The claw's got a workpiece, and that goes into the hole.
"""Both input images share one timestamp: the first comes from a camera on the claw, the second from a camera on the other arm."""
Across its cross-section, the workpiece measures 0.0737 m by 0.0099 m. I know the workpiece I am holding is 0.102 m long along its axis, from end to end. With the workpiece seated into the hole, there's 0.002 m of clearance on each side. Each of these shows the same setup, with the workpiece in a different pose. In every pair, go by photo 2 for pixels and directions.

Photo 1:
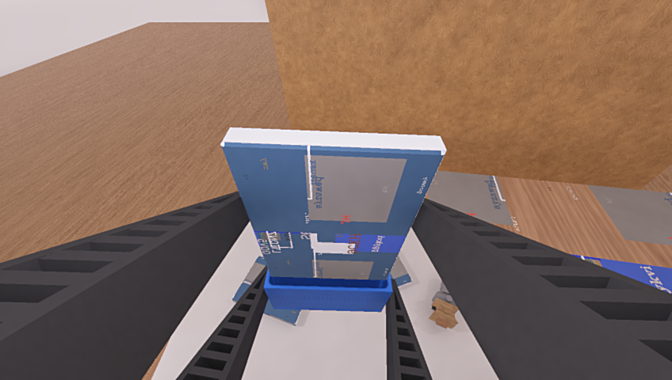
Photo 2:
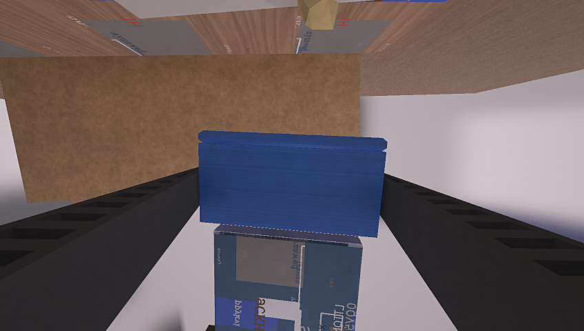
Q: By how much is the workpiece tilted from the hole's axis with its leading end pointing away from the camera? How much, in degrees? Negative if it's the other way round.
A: 0.0
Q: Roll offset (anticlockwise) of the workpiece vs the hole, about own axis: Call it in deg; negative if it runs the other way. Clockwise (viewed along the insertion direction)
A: 0.0
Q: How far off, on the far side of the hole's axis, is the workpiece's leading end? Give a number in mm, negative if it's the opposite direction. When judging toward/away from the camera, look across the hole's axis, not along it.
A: 0.0
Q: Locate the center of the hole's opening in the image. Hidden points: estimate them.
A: (287, 221)

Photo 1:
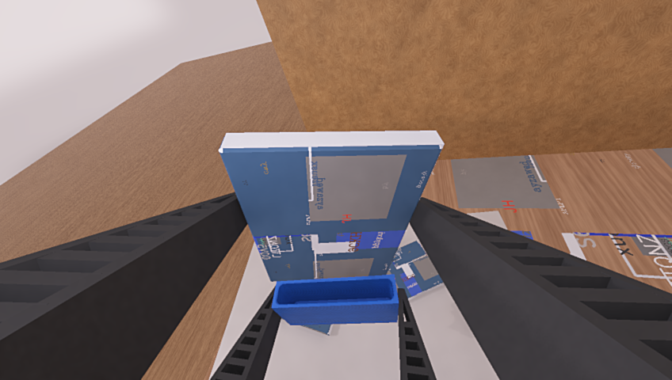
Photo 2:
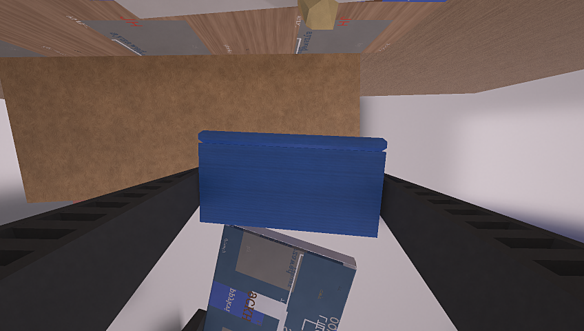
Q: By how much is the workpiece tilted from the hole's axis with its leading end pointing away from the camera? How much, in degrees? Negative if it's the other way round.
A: -1.1
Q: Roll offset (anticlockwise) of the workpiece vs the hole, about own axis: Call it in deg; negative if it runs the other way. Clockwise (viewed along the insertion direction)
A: 5.2
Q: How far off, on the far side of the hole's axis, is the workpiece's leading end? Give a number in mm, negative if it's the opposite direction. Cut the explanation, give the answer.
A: 7.3
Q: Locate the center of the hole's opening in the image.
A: (287, 221)

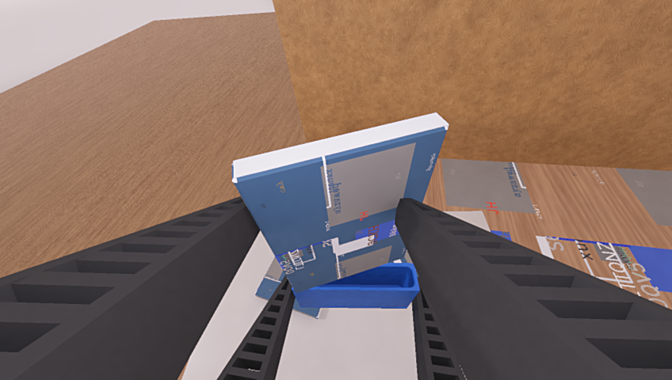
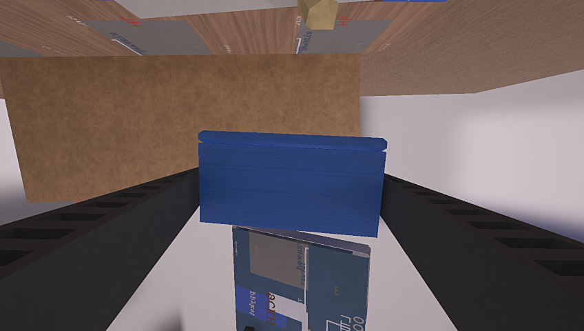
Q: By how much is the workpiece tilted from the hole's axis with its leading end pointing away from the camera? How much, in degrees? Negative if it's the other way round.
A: 0.0
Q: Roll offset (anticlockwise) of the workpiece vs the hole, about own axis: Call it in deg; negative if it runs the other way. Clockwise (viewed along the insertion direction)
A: 17.9
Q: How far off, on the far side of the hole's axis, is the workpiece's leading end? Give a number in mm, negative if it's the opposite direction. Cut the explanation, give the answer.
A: 1.6
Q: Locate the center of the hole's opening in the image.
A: (287, 221)
